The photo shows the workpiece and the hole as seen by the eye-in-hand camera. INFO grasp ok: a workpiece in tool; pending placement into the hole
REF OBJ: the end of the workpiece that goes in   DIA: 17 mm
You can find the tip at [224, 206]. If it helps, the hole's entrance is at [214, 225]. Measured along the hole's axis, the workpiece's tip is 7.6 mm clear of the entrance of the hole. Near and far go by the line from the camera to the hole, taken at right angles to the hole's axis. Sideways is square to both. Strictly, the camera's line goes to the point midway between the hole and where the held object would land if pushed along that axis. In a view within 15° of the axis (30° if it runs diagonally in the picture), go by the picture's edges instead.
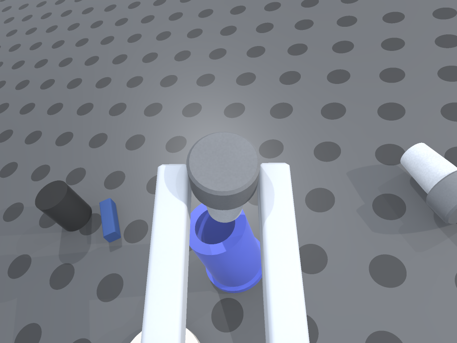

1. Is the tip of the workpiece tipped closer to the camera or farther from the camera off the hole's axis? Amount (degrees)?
Farther, 14°
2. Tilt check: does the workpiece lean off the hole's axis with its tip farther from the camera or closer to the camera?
Farther
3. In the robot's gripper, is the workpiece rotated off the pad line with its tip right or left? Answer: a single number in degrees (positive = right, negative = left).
0
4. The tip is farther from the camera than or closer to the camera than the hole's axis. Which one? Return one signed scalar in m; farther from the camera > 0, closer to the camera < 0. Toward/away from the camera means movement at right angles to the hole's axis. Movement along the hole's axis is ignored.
0.001
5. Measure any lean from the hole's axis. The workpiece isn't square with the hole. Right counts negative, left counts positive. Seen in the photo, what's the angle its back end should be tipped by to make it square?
9°
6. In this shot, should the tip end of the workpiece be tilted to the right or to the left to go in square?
It should be tilted to the right.
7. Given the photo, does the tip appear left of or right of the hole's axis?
Right
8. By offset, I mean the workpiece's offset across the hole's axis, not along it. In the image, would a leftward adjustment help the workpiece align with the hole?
Yes
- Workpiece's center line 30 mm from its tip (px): [223, 170]
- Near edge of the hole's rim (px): [223, 241]
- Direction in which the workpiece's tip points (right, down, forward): [0.00, 0.49, 0.87]
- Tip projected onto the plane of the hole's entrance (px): [229, 215]
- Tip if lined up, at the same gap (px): [209, 216]
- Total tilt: 17°
